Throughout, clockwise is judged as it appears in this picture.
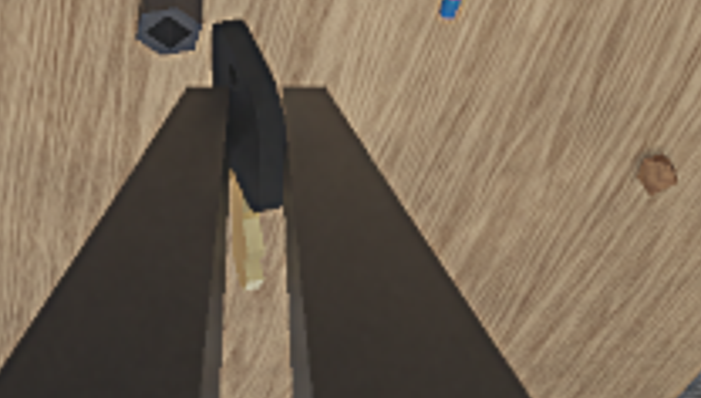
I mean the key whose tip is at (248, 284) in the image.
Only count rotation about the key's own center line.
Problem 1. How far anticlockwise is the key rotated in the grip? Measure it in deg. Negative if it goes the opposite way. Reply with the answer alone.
17
